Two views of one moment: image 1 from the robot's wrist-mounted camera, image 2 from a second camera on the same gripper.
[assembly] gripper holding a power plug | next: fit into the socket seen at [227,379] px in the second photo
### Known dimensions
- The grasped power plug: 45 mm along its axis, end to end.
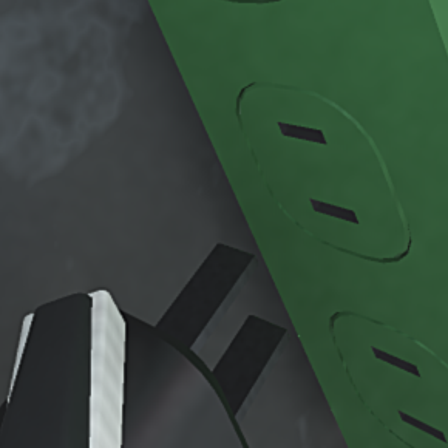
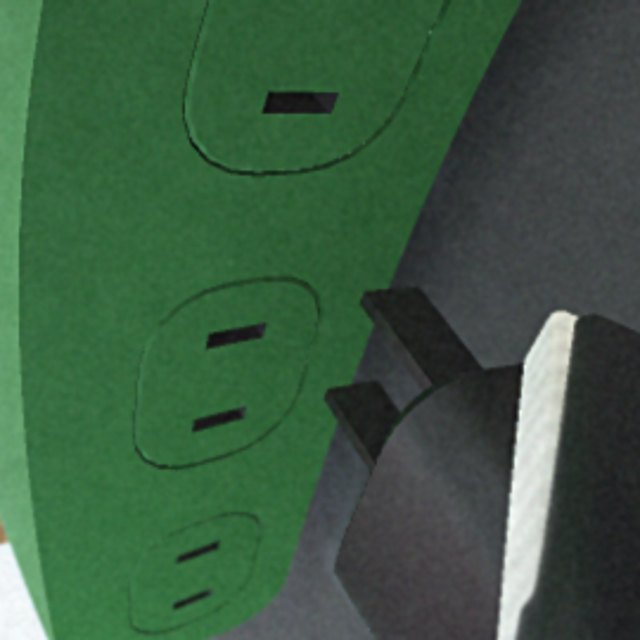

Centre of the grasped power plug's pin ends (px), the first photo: [255, 288]
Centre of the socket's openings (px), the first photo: [317, 172]
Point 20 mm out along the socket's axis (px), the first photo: [229, 294]
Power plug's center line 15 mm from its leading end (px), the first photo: [189, 387]
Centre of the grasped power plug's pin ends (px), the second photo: [367, 341]
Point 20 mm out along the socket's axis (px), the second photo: [310, 512]
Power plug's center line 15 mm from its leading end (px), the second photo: [443, 450]
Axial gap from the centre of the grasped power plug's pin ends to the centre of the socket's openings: 10.7 mm
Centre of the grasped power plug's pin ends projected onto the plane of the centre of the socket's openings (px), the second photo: [319, 278]
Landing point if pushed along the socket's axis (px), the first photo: [296, 229]

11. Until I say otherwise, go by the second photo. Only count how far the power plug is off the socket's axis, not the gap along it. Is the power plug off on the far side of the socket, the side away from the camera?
No

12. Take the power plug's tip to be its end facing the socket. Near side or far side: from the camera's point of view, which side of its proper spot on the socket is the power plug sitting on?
Near side

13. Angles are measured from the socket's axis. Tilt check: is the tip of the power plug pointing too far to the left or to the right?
right

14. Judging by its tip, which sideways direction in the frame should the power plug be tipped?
Left

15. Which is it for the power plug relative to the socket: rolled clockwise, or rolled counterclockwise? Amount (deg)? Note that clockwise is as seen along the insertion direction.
1 degree clockwise

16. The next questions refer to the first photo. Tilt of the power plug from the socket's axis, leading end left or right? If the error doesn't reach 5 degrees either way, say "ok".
ok

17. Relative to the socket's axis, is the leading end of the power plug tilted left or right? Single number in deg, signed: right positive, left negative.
-1
